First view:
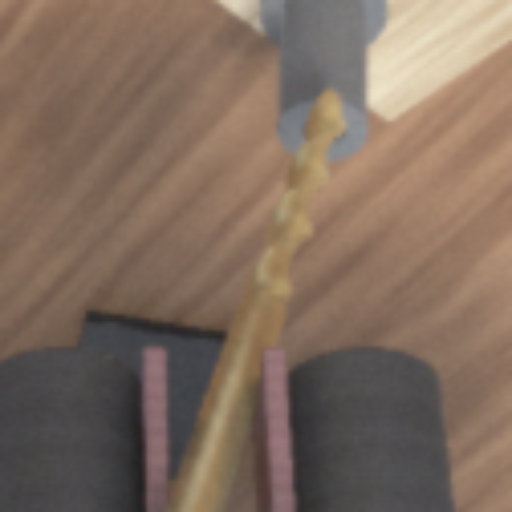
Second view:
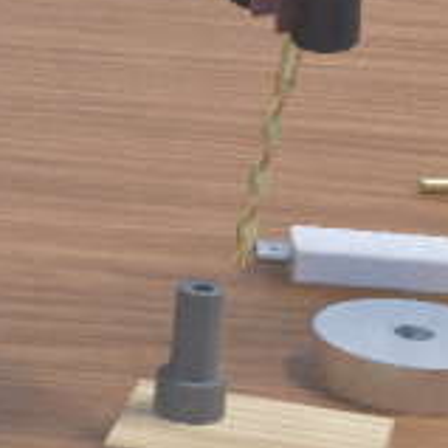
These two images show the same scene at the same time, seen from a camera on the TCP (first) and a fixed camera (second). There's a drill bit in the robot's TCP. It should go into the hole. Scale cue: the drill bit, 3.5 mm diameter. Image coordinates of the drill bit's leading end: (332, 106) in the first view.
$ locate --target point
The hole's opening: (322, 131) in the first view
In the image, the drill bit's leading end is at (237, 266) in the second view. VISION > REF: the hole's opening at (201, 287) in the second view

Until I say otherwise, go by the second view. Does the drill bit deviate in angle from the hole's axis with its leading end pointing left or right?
left
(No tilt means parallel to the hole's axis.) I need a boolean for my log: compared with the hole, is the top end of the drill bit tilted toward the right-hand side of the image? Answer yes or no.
yes
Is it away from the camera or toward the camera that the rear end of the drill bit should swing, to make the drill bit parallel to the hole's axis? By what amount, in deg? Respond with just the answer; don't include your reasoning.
17.8 degrees toward
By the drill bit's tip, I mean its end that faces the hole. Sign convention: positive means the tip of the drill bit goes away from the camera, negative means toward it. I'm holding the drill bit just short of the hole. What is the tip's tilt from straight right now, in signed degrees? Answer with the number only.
-17.8
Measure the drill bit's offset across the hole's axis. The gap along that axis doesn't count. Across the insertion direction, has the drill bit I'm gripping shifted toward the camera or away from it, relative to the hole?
It has shifted away from the camera.
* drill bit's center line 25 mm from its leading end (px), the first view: (281, 255)
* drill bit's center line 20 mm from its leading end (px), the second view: (267, 151)
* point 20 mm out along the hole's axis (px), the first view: (321, 301)
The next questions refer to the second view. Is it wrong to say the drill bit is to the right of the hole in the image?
No
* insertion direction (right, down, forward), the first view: [0.08, -0.74, 0.66]
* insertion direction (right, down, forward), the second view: [-0.06, 0.94, 0.34]
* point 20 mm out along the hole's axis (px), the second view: (213, 174)
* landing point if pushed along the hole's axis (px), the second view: (236, 284)
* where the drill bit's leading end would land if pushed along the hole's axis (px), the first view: (333, 80)
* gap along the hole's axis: 3.2 mm
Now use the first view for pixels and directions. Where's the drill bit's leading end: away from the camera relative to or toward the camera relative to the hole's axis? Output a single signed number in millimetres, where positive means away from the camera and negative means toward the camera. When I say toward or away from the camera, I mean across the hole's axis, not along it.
-6.4
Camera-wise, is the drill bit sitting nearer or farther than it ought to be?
nearer
